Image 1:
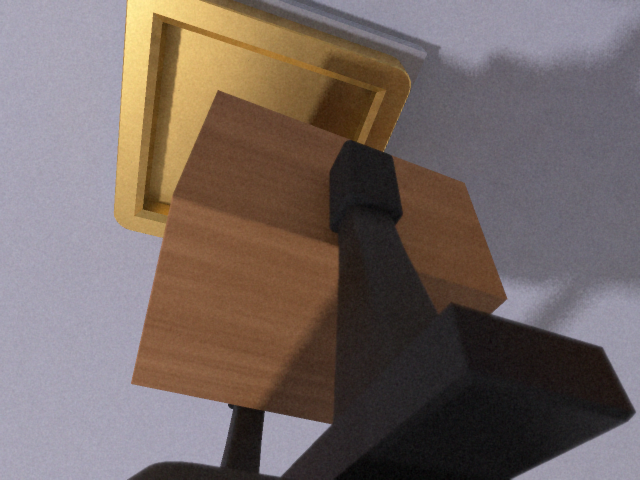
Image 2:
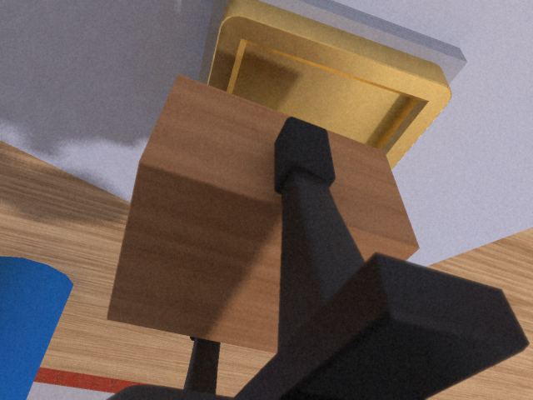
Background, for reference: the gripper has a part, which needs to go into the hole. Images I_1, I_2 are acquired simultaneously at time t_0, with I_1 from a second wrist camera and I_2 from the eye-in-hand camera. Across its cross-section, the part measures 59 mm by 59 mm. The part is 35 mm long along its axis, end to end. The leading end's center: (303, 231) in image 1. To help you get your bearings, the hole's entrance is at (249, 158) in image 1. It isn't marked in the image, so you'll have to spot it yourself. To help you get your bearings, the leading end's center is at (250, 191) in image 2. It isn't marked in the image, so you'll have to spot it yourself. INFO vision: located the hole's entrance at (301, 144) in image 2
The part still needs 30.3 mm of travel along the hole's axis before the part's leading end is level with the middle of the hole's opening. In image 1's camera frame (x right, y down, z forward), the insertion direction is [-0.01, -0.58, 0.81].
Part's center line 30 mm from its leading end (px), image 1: (296, 325)
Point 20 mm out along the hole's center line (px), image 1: (241, 190)
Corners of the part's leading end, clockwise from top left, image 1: (218, 89), (464, 182), (356, 320), (171, 271)
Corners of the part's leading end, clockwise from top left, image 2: (178, 73), (384, 150), (295, 266), (140, 225)
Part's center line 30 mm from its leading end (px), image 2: (243, 270)
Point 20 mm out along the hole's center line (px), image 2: (302, 183)
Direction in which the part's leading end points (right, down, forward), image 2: [0.02, -0.68, 0.73]
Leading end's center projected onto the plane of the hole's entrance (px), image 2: (256, 129)
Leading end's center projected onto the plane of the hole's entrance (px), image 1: (304, 176)

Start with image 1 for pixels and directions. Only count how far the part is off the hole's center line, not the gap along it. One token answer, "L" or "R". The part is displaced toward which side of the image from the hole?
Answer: R

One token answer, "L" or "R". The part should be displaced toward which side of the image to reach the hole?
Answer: L

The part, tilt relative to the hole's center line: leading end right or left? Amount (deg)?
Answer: Right, 1°

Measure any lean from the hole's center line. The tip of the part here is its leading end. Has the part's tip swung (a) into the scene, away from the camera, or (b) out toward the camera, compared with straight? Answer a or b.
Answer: b

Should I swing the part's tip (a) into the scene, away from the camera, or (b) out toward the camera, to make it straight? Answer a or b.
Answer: a

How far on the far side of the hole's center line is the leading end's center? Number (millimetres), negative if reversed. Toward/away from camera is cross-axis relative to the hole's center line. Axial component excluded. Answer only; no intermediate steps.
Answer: +3.4

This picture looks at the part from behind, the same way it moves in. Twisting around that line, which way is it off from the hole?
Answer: Clockwise.

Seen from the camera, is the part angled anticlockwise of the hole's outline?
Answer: No
